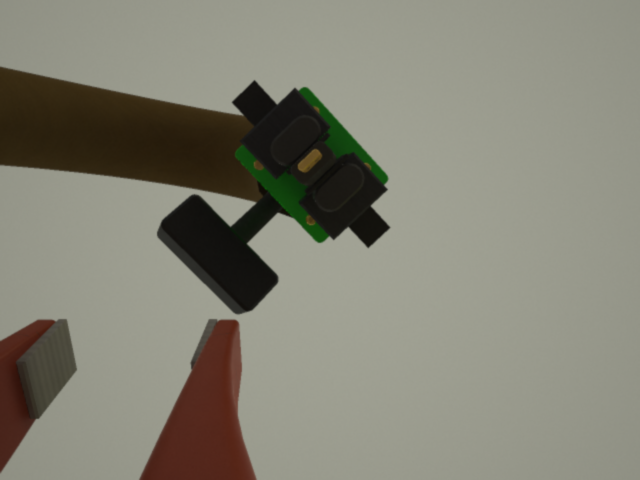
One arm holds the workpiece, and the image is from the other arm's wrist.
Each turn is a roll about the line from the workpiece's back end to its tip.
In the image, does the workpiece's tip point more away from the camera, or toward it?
Toward
